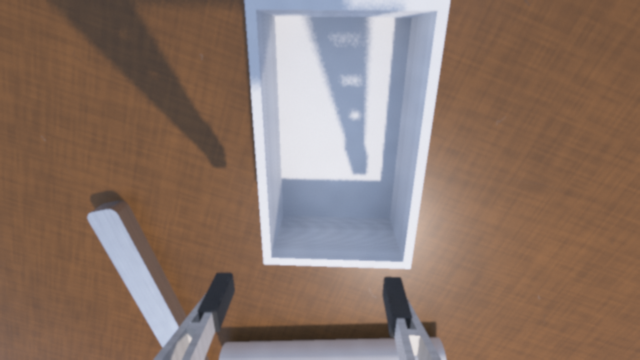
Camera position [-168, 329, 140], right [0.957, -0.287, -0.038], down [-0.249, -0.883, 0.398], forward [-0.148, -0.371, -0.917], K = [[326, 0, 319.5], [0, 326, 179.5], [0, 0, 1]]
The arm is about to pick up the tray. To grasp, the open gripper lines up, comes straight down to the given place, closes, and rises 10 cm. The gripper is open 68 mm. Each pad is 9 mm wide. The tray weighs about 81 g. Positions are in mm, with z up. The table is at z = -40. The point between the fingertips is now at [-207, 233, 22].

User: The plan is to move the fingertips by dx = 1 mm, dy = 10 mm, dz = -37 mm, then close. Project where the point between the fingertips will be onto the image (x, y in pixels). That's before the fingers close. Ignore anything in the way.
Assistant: [309, 223]

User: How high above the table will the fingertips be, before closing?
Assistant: 25 mm

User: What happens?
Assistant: It's held firmly, and lifts cleanly.

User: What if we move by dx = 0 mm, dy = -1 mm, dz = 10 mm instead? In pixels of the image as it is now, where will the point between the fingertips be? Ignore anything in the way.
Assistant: [307, 302]

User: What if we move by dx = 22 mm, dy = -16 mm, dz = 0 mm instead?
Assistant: [362, 300]

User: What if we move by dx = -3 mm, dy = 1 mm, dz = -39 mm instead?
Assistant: [307, 236]

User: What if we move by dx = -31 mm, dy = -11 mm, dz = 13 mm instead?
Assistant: [247, 336]

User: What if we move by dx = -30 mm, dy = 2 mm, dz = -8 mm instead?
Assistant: [249, 281]

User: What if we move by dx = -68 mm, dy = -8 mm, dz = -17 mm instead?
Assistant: [196, 299]

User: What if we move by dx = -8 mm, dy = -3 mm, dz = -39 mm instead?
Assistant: [301, 243]
